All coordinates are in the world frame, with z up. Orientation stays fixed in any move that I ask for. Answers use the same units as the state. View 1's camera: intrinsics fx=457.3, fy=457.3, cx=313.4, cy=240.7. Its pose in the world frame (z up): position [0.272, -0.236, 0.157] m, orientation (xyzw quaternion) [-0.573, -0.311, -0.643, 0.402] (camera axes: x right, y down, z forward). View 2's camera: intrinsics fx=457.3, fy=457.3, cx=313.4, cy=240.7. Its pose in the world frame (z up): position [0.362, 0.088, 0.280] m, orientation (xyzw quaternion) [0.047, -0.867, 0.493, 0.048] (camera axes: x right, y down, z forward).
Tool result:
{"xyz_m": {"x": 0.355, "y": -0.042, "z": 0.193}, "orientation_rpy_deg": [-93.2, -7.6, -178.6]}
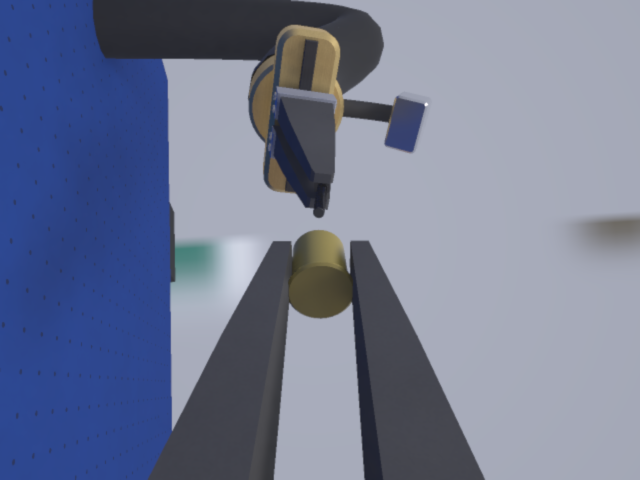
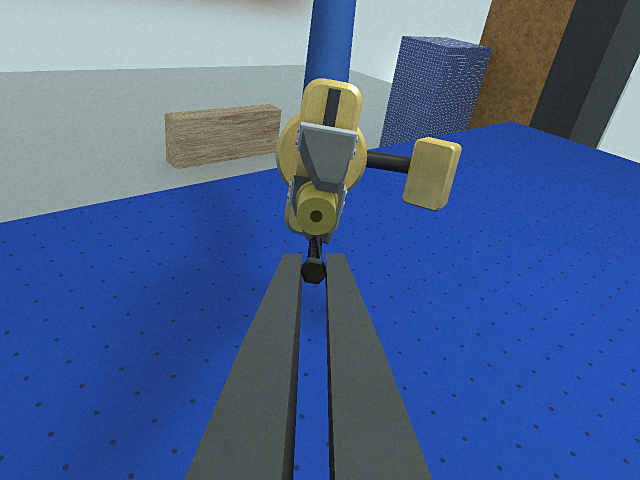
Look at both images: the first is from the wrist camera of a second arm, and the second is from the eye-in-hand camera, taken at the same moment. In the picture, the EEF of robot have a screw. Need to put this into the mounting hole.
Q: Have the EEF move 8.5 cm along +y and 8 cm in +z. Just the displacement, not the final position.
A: {"x": 0.000, "y": 0.085, "z": 0.080}
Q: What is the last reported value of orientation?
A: [-93.2, -7.6, -178.6]
